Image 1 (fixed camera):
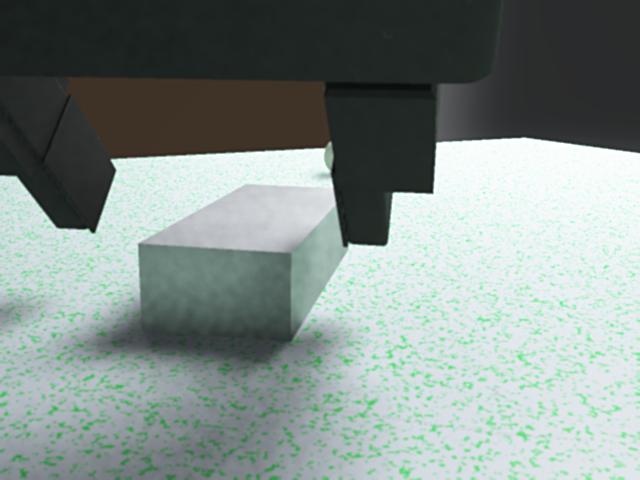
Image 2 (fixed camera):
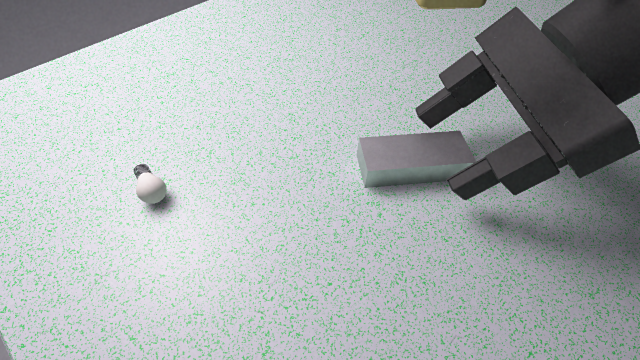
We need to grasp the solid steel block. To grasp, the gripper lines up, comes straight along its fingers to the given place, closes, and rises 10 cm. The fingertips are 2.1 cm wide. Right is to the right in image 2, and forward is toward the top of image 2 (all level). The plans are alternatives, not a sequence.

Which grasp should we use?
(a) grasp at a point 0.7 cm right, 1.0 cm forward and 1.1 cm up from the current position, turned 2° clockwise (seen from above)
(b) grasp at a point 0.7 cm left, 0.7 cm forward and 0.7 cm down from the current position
(b)

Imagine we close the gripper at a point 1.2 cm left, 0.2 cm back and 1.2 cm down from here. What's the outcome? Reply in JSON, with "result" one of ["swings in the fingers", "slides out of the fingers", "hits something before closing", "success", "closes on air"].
{"result": "success"}

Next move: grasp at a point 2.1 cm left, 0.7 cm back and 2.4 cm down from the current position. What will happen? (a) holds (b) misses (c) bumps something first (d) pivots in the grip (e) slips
c
